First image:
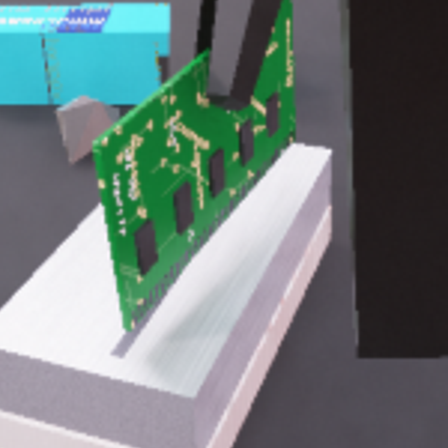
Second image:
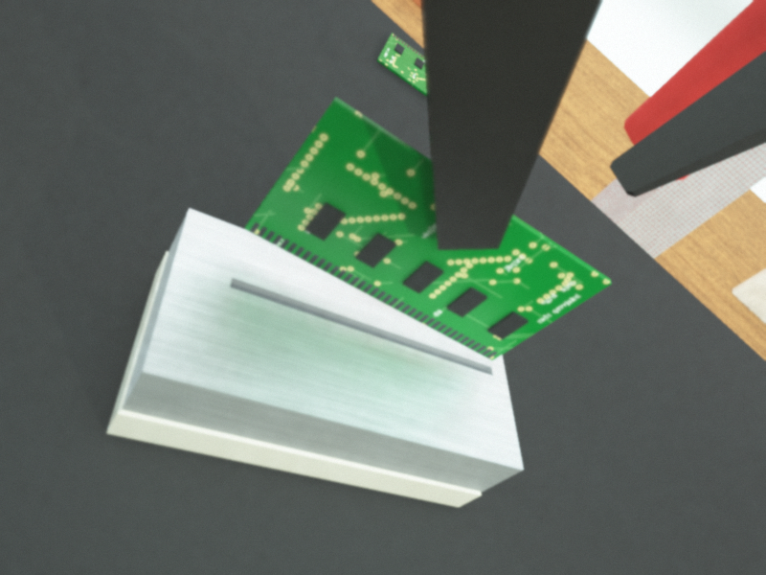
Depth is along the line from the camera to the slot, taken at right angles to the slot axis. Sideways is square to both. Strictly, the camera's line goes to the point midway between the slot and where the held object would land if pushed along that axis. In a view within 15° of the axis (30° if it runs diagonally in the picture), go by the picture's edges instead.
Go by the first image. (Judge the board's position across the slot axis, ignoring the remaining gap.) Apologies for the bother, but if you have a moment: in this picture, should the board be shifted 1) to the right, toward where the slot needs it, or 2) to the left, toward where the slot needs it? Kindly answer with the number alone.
2
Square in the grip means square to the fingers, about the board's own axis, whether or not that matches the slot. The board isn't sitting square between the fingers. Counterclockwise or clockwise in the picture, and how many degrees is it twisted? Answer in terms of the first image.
Clockwise, 7°
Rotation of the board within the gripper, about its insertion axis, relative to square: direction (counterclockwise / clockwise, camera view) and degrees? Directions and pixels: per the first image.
clockwise, 7°
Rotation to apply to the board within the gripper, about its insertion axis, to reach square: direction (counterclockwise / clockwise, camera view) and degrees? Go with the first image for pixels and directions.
counterclockwise, 7°
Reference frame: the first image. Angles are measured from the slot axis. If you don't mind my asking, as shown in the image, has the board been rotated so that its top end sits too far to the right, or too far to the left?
Its top end sits 3° too far to the left.
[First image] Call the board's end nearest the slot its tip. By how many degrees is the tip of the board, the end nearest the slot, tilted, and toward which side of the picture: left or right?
3° to the right
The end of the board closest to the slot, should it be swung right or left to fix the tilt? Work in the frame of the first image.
It should be swung left.
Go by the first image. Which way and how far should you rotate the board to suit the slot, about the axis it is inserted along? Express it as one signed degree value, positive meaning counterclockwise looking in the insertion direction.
+7°
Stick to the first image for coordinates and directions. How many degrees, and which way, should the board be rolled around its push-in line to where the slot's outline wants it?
7° counterclockwise.
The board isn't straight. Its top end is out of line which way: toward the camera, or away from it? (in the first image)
toward
